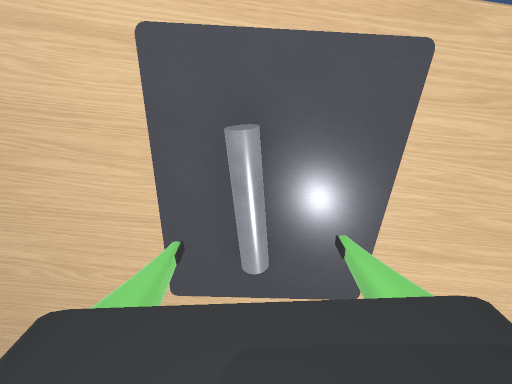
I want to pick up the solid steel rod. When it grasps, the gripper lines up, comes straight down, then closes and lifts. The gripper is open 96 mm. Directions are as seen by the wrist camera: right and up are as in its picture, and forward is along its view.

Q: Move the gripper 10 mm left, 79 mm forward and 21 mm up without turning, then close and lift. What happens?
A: It slips out of the fingers as they lift.

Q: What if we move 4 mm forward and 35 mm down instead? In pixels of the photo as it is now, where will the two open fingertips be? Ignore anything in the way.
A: (185, 298) and (333, 292)

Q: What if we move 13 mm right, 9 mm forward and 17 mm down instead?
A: (207, 267) and (349, 261)
